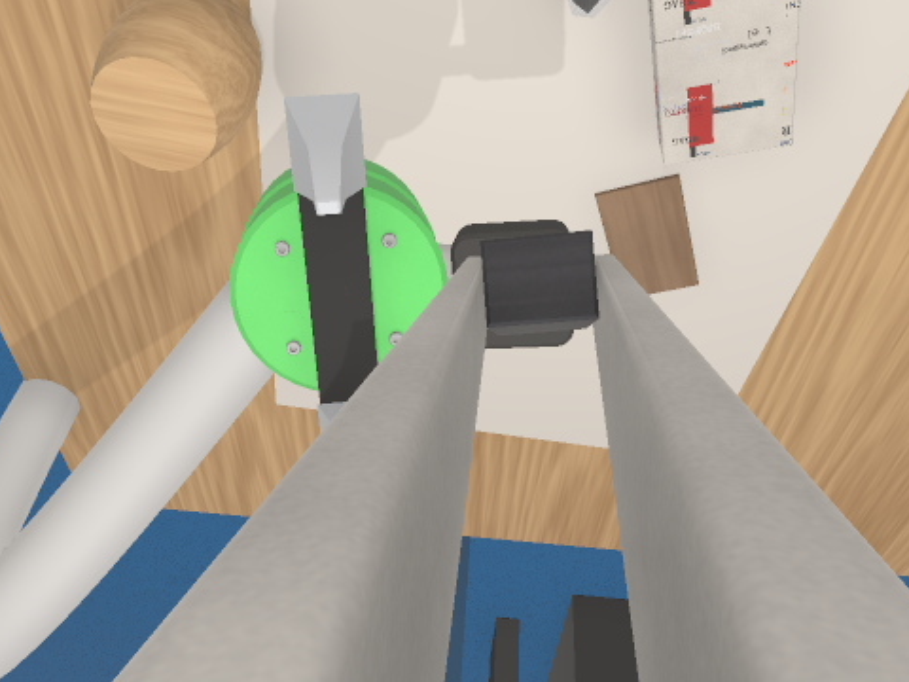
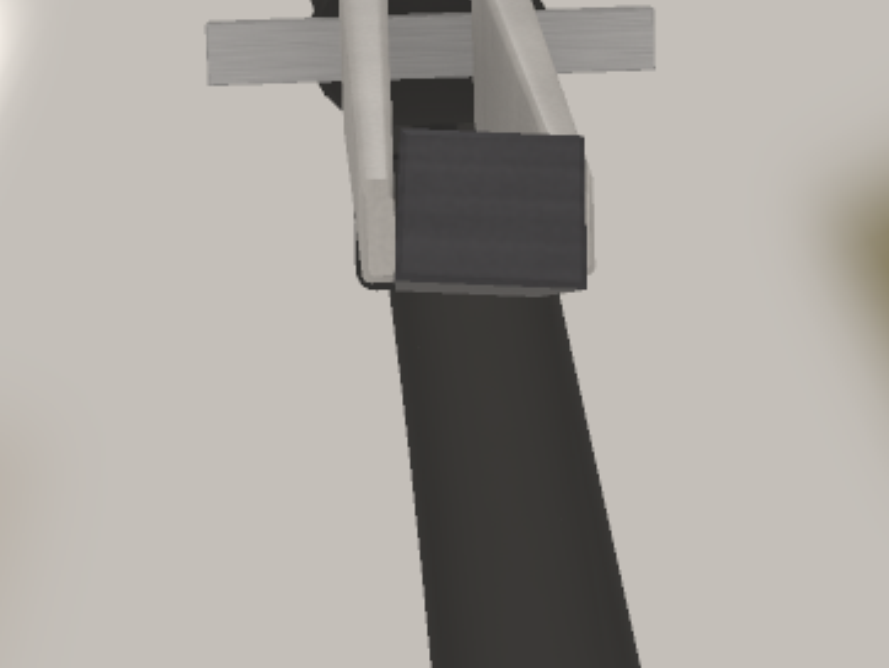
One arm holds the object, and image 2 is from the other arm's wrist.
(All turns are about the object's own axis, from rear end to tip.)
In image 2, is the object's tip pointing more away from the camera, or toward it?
Toward
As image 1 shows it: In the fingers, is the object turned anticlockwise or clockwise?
Anticlockwise
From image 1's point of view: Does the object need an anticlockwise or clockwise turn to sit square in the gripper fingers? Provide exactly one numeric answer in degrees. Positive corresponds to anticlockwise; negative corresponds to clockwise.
-4
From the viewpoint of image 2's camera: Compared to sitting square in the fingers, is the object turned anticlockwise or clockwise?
Clockwise
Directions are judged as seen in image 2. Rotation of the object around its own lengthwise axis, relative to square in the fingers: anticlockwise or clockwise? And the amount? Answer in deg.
Clockwise, 4 degrees
